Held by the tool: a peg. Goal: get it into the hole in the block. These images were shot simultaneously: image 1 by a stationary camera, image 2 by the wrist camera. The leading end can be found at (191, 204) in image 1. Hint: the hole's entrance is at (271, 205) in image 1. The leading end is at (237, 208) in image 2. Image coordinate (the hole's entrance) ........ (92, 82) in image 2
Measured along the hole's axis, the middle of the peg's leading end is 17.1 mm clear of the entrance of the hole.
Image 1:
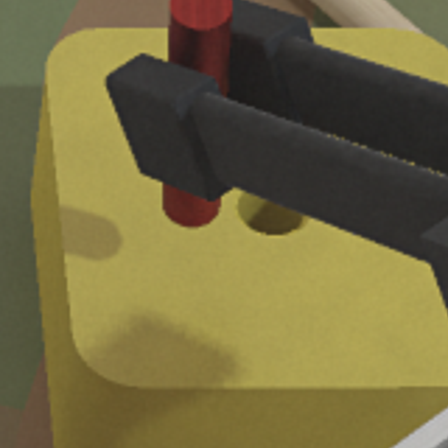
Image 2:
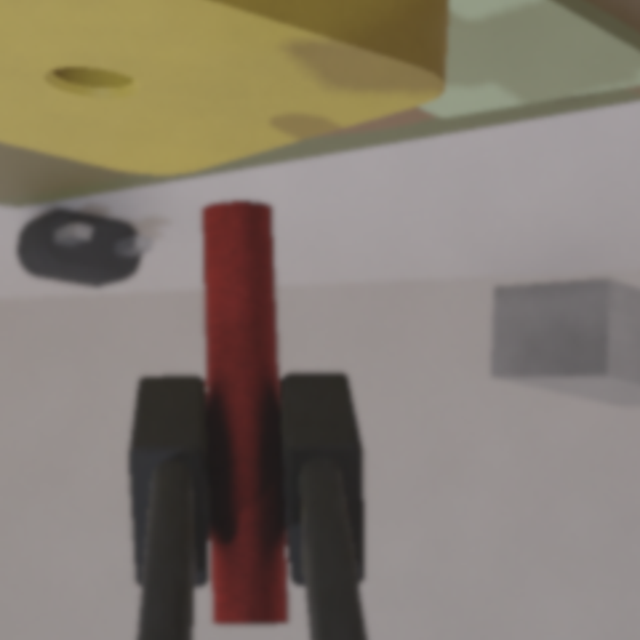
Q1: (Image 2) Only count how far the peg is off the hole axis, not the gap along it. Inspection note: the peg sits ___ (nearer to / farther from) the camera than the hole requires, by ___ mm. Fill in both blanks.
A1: Nearer to, 3.3 mm

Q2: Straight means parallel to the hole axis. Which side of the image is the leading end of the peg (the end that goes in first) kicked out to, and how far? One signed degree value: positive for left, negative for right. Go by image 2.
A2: 7°

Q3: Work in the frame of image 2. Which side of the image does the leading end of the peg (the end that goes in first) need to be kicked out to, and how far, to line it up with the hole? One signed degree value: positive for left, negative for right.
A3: -7°
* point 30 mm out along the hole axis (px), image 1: (294, 93)
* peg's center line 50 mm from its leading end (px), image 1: (200, 22)
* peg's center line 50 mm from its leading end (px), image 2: (249, 586)
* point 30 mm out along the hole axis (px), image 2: (67, 286)
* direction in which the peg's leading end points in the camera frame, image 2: [-0.01, -0.96, 0.28]
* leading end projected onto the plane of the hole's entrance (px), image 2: (247, 92)
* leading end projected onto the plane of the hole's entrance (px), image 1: (180, 266)
